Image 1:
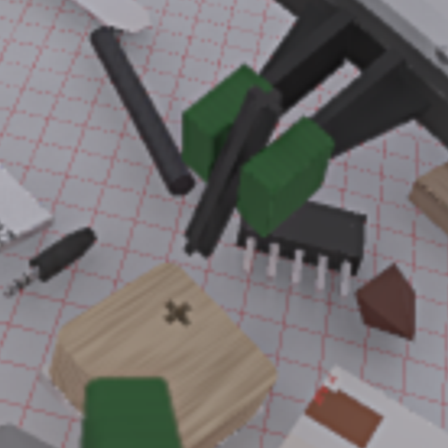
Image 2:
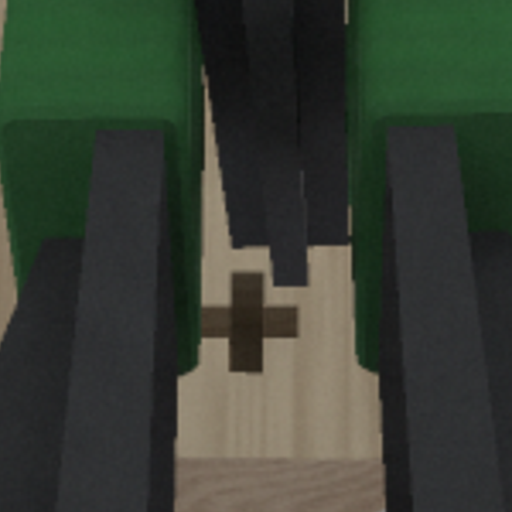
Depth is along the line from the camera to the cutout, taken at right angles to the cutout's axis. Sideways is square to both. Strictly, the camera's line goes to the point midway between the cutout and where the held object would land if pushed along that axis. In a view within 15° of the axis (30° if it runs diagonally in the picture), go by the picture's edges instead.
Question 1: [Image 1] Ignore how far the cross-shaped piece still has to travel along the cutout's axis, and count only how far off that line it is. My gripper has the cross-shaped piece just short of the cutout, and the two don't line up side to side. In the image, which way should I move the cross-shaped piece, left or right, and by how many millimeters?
Right, 2.0 mm
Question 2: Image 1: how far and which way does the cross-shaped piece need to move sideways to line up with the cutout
2.0 mm right
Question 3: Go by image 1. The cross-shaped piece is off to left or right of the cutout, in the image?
Left
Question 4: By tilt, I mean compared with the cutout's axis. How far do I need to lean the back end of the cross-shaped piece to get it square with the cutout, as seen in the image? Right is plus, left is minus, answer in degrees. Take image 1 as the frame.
-2.2°
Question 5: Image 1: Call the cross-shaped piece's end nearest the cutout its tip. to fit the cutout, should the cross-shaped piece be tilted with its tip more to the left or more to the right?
right
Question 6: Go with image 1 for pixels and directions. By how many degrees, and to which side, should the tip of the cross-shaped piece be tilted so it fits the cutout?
2.2° to the right
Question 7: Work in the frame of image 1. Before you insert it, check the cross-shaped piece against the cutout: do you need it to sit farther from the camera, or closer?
Closer
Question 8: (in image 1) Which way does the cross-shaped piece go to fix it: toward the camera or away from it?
Toward the camera, 3.3 mm.
